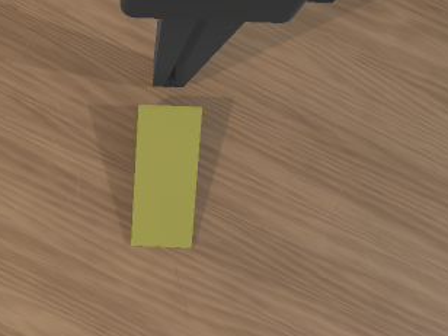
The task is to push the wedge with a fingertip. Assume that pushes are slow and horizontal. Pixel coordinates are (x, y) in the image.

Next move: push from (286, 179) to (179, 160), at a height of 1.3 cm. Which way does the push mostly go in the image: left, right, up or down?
left

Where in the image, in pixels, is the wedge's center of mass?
(165, 161)

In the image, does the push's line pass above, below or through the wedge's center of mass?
Through it

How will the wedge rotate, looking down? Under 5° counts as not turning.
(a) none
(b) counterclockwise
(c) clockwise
a
